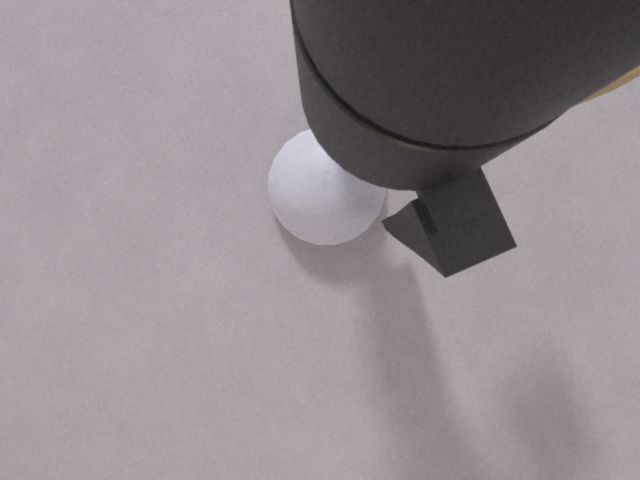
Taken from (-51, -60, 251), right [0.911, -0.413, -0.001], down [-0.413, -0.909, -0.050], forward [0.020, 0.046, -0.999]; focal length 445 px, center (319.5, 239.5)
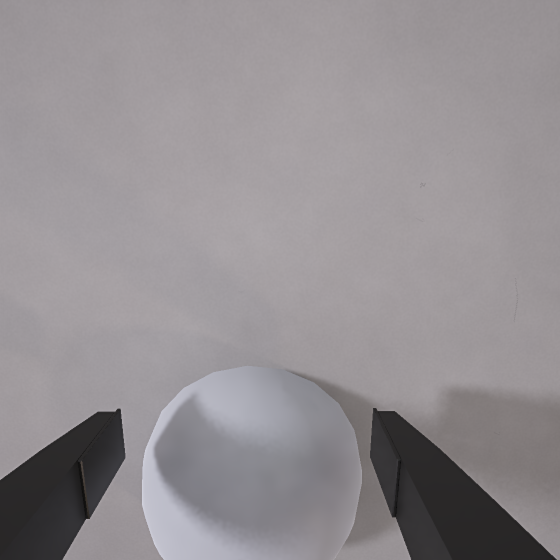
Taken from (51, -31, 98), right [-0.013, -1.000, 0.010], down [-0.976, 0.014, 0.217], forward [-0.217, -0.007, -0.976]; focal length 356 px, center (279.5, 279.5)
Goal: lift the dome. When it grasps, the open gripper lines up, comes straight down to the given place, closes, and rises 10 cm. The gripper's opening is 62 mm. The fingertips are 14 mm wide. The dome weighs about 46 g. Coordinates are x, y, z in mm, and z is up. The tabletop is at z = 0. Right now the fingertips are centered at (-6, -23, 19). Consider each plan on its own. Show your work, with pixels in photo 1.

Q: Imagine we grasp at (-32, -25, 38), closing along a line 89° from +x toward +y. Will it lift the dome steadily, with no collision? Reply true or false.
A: Open fingertips: (300, 120) and (351, 238)
Their height above the table: 38 mm
Way in: clear.
Between the pads: nothing. They close 5 mm short of it.
Answer: false

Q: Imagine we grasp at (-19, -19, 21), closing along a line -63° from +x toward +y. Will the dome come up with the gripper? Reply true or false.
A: Open fingertips: (297, 129) and (390, 202)
Their height above the table: 21 mm
Way in: clear.
The fingers overlap it by 12 mm from their tips.
They meet a corner or a slope.
That's too steep for friction to hold.
Answer: false
